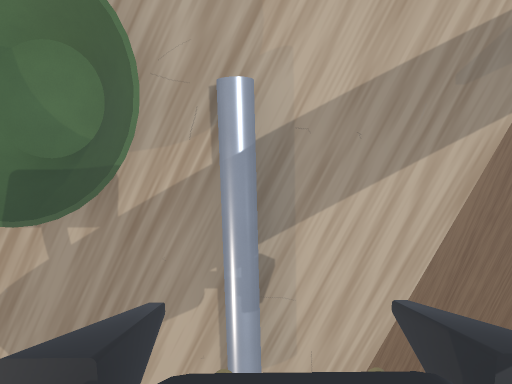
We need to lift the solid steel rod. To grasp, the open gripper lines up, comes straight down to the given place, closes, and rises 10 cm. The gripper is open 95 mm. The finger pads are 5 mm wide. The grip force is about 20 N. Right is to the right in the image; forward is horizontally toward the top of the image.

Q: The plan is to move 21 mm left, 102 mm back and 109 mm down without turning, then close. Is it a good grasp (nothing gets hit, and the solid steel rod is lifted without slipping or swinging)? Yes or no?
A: No

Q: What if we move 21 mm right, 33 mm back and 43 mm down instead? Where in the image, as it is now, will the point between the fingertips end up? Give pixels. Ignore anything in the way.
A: [309, 326]

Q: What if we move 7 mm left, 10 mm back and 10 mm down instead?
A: [260, 317]

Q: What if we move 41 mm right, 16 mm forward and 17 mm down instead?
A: [363, 257]

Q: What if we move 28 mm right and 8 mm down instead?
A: [340, 298]

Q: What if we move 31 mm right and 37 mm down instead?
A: [333, 274]

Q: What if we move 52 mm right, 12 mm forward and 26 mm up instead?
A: [437, 307]
